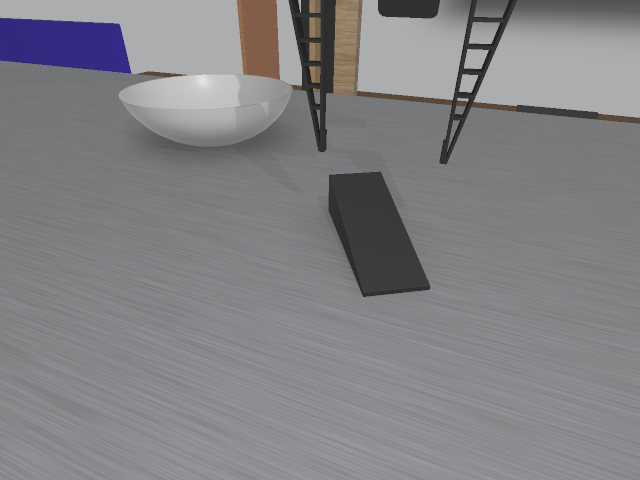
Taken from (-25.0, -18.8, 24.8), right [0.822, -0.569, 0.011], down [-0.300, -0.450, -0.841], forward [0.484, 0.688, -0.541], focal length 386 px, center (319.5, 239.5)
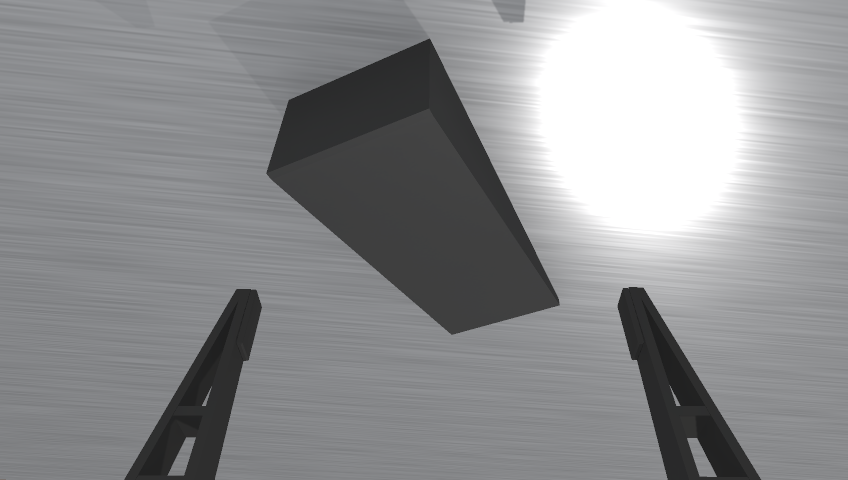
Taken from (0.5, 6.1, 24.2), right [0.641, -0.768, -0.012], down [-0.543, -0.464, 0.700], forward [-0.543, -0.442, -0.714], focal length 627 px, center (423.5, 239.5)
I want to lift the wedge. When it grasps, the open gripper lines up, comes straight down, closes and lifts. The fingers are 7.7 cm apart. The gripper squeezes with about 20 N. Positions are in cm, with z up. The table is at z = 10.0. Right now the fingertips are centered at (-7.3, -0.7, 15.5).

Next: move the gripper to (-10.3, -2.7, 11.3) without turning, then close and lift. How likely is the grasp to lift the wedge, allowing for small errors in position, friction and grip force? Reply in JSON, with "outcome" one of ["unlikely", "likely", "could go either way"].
{"outcome": "unlikely"}

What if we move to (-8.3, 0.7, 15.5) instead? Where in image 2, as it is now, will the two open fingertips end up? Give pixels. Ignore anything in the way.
(180, 293) and (540, 291)

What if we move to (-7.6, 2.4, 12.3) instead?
(162, 142) and (495, 139)

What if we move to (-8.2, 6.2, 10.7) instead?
(18, 31) and (353, 26)

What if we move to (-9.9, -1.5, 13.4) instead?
(255, 300) and (543, 299)

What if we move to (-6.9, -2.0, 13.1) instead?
(335, 239) and (646, 237)
